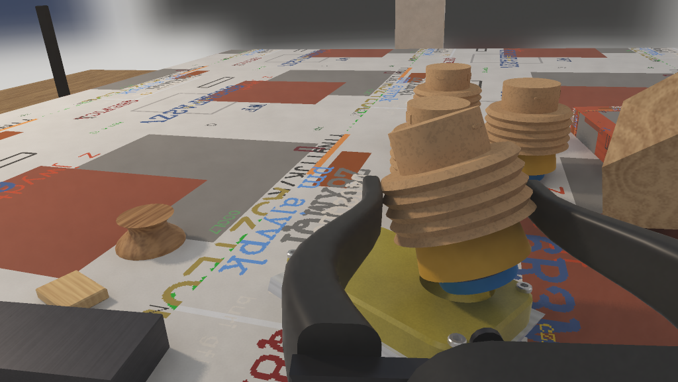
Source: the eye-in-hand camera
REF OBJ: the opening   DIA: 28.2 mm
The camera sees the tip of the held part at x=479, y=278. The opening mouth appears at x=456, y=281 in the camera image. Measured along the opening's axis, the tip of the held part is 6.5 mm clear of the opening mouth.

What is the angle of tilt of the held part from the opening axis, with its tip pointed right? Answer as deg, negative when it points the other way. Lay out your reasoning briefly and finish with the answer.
Tip at x=479, y=278
50 mm back along its center line: x=439, y=145
If it were straight, that would be at x=497, y=142
The difference has a component of 57.3 px left
At about 3.07 px/mm, that's 57.3 / 3.07 = 18.7 mm
Its rear end leans asin(18.7 / 50) = 22° that way, so its tip points right
Answer: 22
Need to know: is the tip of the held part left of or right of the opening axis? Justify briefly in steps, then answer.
Tip at x=479, y=278, opening at x=456, y=281
Gap along the axis ≈ 6.5 mm
Pushed straight in, it lands at x=476, y=294
Its miss has a component of 21.4 px right
Scale that way ≈ 2.82 px/mm
Offset = 21.4 / 2.82 = 7.6 mm
Answer: right
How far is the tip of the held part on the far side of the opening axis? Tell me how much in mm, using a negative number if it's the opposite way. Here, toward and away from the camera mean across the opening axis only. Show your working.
Tip at x=479, y=278, opening at x=456, y=281
Gap along the axis ≈ 6.5 mm
Pushed straight in, it lands at x=476, y=294
Its miss has a component of 9.1 px toward the camera
Scale that way ≈ 1.35 px/mm
Offset = 9.1 / 1.35 = 6.7 mm
Answer: -6.7
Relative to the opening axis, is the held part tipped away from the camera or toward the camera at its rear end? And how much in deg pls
away, 7 degrees
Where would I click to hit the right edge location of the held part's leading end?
x=517, y=271
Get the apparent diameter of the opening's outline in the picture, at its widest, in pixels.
77 px
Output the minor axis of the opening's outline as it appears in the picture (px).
36 px
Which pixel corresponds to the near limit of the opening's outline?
x=453, y=301
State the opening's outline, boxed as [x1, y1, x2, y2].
[419, 264, 495, 302]
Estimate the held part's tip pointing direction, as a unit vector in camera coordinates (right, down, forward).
[0.30, 0.95, 0.09]
